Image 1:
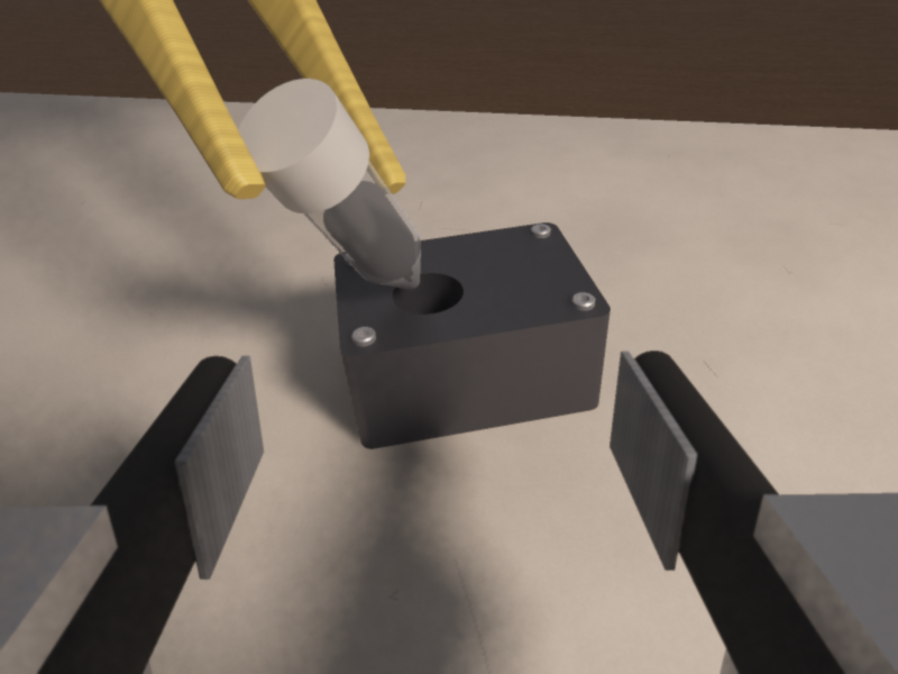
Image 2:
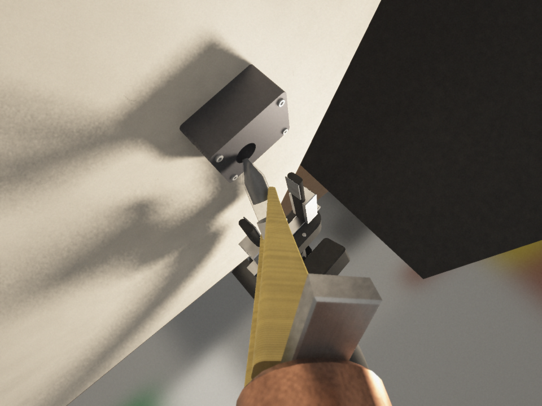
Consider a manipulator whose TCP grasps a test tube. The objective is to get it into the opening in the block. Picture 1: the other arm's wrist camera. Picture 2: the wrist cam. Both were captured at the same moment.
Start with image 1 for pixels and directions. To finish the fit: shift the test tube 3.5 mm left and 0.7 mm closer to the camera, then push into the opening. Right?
Not yet. That move goes the wrong way. Tilt the test tube's back end 18° right and 24° farther from the camera, pivoting on its leading end. Move the test tube 3.5 mm right and 0.7 mm closer to the camera. Then push it straight in.
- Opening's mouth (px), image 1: (427, 292)
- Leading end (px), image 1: (412, 282)
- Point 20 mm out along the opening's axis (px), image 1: (420, 218)
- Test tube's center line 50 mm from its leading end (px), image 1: (300, 143)
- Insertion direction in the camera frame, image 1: [0.06, 0.78, 0.63]
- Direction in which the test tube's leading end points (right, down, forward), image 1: [0.33, 0.40, 0.86]
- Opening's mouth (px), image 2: (246, 153)
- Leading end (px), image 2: (245, 159)
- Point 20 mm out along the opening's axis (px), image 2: (266, 172)
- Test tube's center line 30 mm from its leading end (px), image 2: (262, 200)
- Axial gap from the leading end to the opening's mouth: 3.1 mm
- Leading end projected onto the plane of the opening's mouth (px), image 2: (242, 156)
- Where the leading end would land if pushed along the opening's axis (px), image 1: (413, 292)
